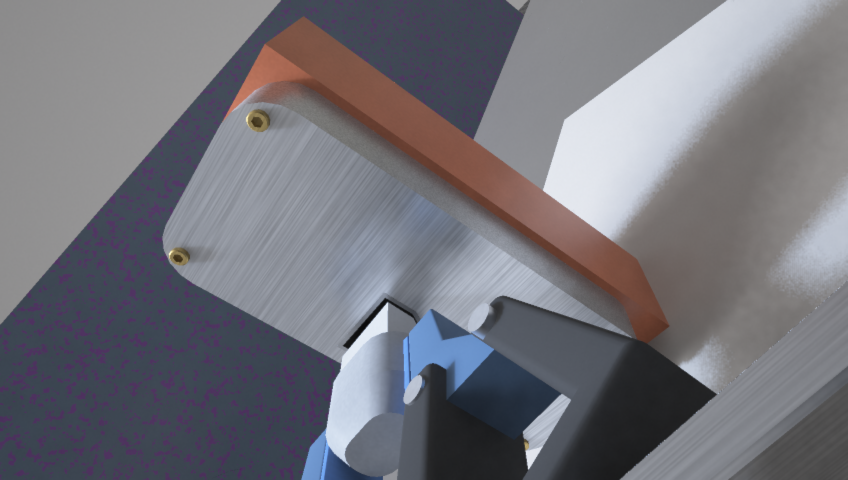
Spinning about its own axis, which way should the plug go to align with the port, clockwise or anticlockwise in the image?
It should go anticlockwise.

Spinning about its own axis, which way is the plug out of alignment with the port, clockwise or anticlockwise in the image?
It's out clockwise.

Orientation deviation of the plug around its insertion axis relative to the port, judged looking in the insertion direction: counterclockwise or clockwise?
clockwise

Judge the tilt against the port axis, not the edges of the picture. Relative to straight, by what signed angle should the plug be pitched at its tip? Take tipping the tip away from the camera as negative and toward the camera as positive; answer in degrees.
+9°

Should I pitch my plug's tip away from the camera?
No.

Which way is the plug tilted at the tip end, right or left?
Left

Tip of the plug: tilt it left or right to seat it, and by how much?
Right by 5°

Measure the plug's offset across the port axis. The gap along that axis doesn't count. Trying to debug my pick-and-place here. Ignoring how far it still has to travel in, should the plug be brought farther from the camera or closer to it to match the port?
Farther
